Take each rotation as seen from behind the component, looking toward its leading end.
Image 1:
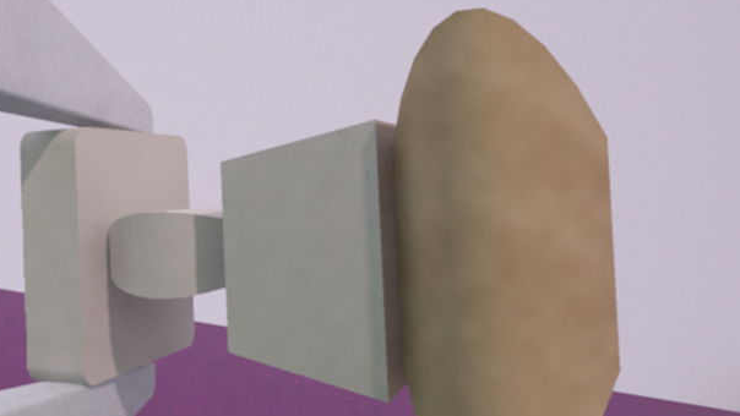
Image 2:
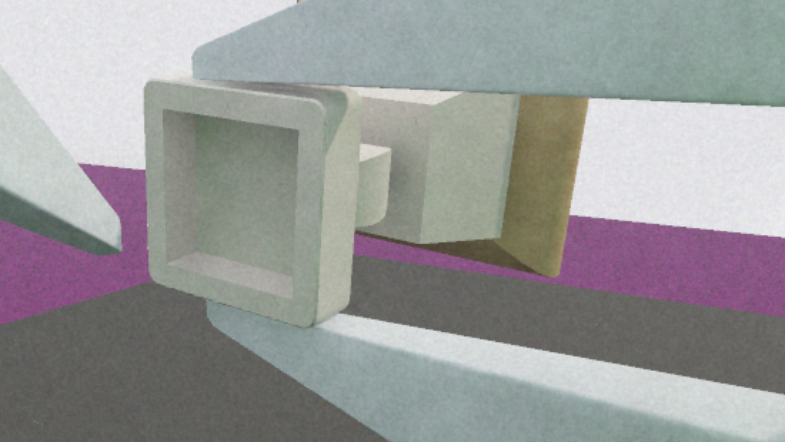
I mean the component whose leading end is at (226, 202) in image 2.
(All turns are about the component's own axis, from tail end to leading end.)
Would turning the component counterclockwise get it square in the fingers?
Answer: no
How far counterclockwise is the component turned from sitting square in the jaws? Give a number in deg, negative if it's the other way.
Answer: 4
